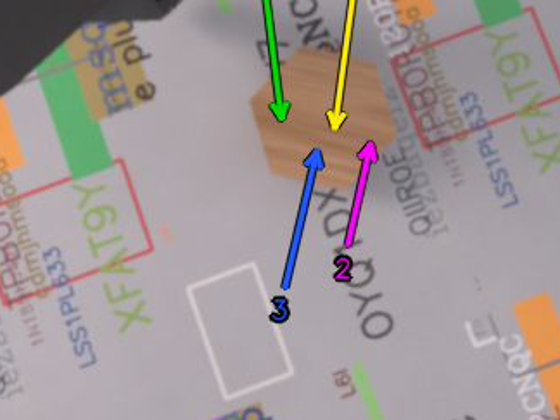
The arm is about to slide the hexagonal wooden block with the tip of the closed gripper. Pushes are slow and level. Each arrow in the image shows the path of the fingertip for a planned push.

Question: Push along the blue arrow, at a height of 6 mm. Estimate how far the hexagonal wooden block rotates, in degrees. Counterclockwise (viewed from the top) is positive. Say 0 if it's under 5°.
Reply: 0
